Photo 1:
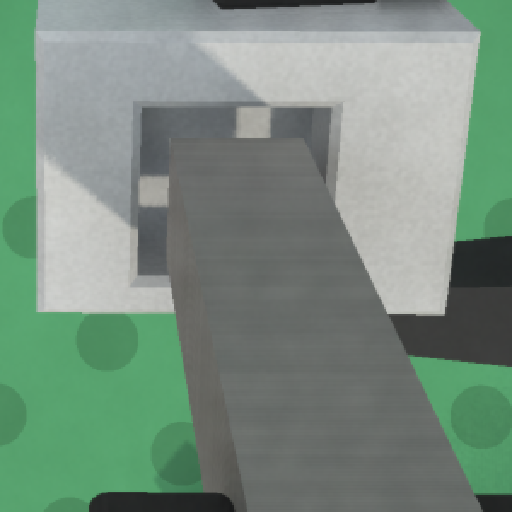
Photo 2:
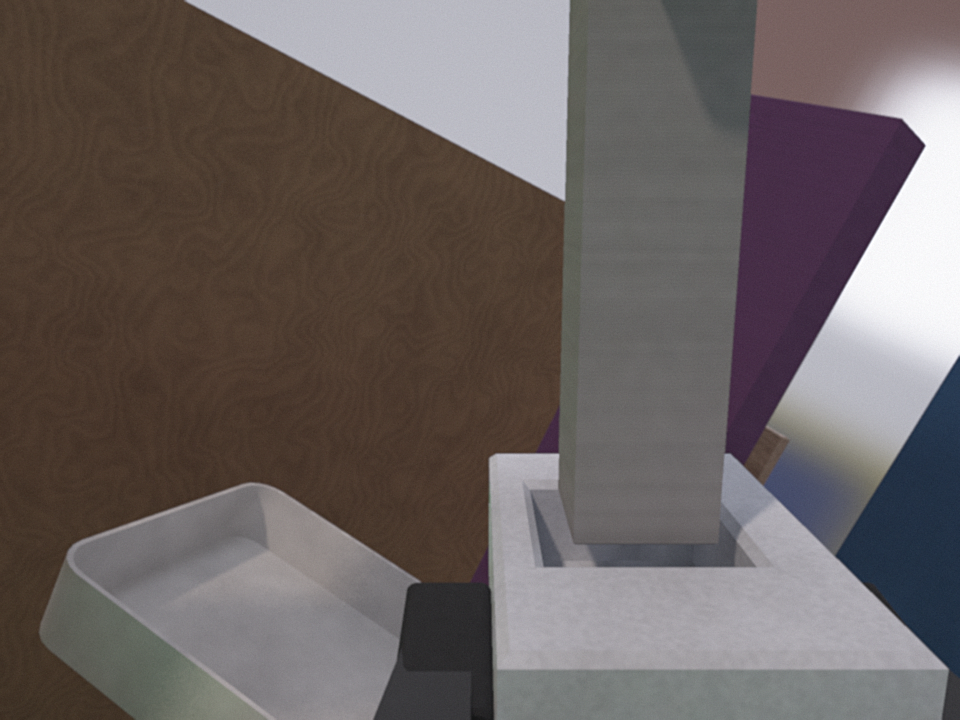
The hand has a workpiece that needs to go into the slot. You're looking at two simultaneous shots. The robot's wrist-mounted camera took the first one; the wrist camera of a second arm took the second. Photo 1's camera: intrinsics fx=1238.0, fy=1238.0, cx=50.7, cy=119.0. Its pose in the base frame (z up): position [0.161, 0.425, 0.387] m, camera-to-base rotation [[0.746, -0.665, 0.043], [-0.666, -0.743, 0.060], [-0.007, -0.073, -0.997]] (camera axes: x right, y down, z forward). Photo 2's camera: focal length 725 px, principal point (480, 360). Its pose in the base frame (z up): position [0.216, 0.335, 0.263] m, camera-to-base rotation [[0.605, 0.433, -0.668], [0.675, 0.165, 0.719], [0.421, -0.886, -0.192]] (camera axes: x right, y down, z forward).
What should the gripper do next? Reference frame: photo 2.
It's lined up and straight, so slide it straight in.
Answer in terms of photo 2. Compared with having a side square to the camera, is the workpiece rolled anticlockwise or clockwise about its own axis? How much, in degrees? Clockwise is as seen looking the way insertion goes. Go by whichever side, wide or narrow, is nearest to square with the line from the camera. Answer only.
Anticlockwise, 13°
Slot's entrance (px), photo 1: (232, 197)
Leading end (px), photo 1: (233, 197)
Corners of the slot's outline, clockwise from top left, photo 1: (141, 109), (333, 110), (319, 280), (137, 279)
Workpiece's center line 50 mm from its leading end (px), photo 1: (308, 448)
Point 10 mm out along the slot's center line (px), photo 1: (243, 233)
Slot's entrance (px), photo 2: (630, 517)
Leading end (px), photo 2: (630, 515)
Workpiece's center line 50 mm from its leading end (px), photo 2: (651, 69)
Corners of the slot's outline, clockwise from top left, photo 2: (529, 482), (697, 482), (761, 562), (544, 562)
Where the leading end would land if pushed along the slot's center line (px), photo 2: (630, 517)
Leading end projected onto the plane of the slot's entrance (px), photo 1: (232, 197)
